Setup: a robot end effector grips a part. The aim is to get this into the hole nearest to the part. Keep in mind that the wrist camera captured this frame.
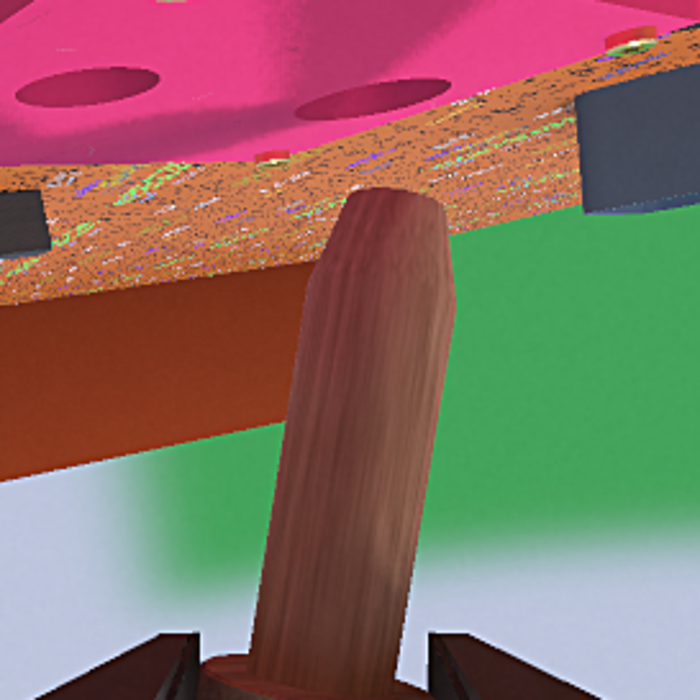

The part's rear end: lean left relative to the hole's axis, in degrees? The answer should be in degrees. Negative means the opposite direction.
17

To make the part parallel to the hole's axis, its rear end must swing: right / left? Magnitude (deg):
Right, 17°

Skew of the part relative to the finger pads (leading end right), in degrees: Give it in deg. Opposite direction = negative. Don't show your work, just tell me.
9

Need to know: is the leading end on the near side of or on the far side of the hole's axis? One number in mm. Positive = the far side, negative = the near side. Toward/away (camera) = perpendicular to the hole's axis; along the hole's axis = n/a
-5.1

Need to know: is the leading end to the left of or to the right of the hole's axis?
Right

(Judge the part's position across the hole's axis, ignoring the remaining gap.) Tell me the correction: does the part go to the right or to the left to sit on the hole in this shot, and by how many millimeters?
To the left, 1.3 millimeters

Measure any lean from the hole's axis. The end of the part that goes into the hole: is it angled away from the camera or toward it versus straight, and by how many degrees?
Away from the camera, 14°

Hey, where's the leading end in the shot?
[396, 206]

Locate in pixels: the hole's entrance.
[372, 100]

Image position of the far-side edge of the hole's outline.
[374, 114]

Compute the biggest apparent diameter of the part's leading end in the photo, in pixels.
100 px

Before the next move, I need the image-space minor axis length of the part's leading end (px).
33 px

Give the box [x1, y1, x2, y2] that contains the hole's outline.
[294, 78, 451, 120]

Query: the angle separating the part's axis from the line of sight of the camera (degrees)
72°

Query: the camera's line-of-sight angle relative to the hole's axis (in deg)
80°

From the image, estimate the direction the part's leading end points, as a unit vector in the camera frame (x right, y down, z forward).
[0.16, -0.99, -0.04]

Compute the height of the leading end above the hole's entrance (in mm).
13.2 mm

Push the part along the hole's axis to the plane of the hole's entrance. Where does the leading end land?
[381, 90]

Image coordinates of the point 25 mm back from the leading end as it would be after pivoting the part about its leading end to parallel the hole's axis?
[421, 408]
